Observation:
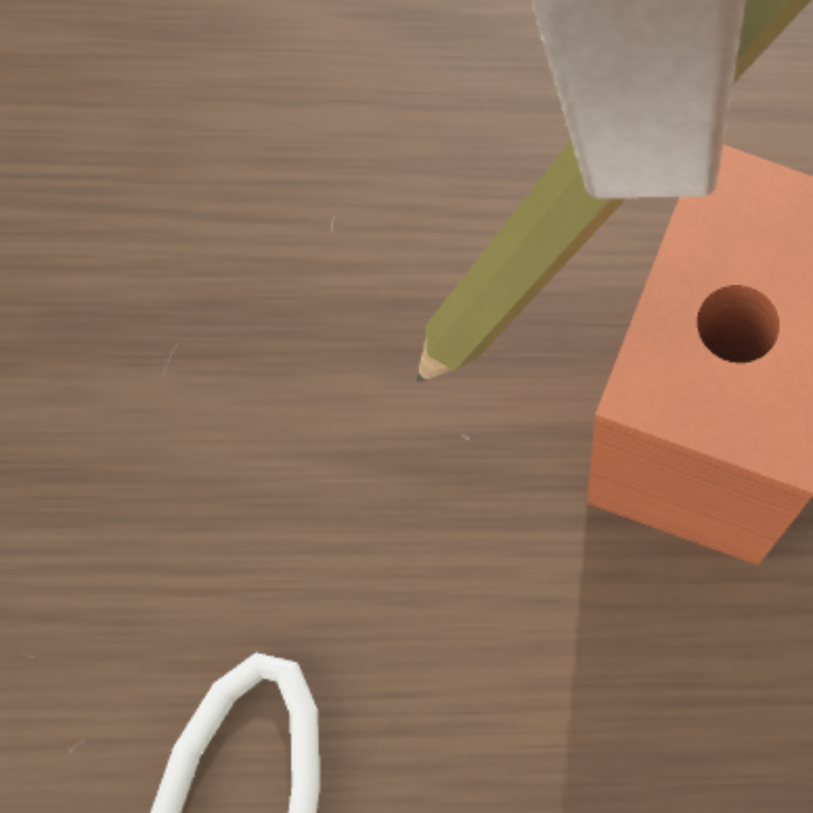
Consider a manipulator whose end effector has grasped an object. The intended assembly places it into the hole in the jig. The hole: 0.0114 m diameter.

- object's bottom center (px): (419, 379)
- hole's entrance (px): (738, 323)
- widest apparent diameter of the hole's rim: 83 px
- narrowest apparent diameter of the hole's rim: 77 px
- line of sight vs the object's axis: 26°
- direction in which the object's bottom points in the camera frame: [-0.44, 0.25, 0.86]
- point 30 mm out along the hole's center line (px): (774, 223)
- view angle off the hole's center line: 23°
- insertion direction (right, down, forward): [-0.07, 0.24, 0.97]
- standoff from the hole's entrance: 1.4 mm
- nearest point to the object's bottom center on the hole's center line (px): (739, 320)
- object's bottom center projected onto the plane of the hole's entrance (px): (420, 383)
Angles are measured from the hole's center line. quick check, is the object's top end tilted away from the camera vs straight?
yes
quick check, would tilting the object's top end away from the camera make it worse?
yes
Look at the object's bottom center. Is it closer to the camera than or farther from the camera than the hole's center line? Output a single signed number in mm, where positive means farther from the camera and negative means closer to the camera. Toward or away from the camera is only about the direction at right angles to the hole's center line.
-11.1
